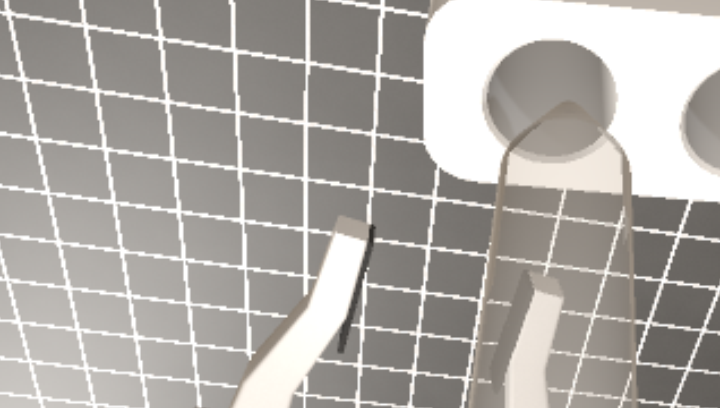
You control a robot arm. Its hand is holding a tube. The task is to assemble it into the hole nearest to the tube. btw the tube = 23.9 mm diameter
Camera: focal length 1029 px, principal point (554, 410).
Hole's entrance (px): (552, 103)
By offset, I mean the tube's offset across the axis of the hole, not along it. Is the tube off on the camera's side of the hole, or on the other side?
the other side
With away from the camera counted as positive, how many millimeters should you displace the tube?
-1.7 mm
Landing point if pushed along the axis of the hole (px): (568, 110)
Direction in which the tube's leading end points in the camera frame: [0.04, -0.72, 0.69]
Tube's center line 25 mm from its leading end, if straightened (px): (569, 191)
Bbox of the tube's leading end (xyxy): [553, 101, 583, 128]
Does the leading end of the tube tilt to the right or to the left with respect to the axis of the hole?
Right
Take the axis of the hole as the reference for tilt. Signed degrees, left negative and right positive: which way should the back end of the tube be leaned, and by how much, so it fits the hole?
+2°
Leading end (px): (568, 114)
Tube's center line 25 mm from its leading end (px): (564, 188)
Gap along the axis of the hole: 1.4 mm
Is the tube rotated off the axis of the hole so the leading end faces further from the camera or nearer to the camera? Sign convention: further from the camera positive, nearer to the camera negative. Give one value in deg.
1
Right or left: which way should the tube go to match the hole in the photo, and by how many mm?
Left, 3.1 mm
